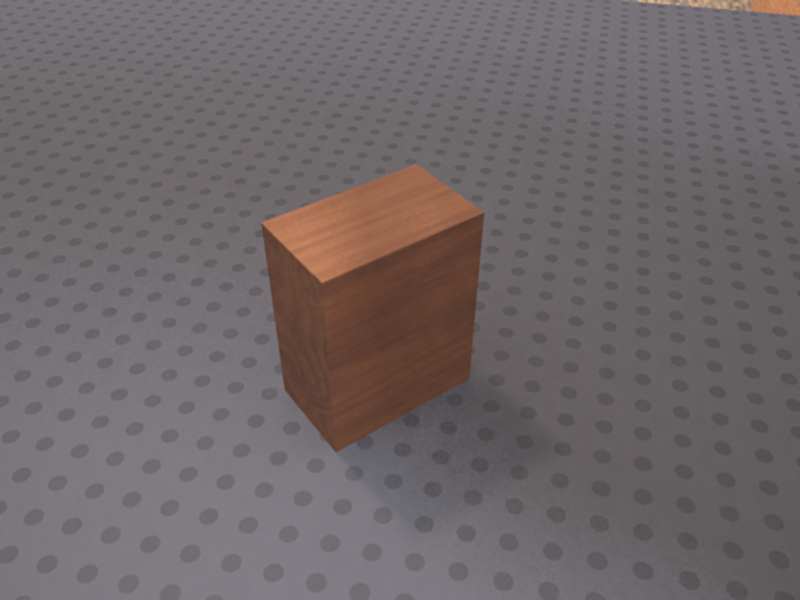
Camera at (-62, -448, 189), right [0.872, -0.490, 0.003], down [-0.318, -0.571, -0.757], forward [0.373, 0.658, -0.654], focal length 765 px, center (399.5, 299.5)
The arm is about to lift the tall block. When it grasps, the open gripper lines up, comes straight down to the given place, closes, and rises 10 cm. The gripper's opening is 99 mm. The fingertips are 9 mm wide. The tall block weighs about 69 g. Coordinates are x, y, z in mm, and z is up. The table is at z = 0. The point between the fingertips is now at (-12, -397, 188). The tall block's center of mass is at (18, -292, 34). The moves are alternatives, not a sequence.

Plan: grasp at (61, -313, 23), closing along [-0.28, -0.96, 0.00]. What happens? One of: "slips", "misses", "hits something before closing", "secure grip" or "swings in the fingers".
misses

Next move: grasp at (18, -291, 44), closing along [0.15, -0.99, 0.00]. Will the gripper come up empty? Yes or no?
No

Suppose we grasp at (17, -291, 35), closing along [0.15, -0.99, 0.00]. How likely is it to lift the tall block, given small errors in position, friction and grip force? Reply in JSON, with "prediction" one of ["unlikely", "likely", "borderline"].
{"prediction": "likely"}

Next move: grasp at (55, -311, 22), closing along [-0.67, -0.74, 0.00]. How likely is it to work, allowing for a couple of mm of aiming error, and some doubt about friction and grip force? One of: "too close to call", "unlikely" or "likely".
unlikely

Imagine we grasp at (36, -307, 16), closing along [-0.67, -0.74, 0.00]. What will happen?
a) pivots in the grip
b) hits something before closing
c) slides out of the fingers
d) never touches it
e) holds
c

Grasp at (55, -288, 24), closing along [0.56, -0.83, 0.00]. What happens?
A finger catches its edge, and pushes it aside.

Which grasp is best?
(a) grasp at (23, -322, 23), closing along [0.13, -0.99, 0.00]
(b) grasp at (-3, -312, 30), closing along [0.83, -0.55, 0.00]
(a)

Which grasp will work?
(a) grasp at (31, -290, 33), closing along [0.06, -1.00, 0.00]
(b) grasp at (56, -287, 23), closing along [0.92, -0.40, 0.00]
(a)

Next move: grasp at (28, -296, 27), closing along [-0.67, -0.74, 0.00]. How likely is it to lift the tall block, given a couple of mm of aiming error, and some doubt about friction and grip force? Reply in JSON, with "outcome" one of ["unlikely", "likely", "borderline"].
{"outcome": "borderline"}
